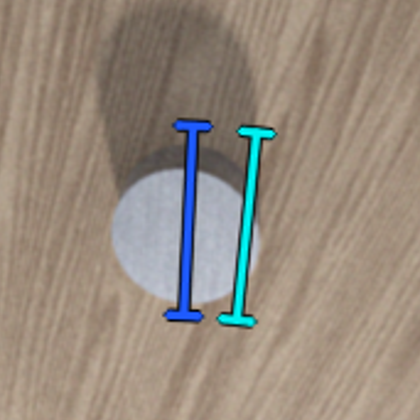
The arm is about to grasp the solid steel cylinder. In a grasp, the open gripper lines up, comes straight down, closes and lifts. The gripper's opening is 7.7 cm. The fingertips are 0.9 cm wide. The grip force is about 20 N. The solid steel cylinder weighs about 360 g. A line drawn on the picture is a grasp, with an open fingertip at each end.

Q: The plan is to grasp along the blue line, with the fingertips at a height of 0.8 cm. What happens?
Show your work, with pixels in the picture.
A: Open fingertips: (183, 315) and (193, 125)
Way in: clear.
The fingers overlap it by 1.3 cm from their tips.
Width at the pads: 5.1 cm
Once gripped, the pads press on it head-on.
Weight: about 360 g
Center of mass: (188, 226), 0.0 cm horizontally from the middle of where it's gripped
The pads can hold that.
Answer: It's held firmly, and lifts cleanly.
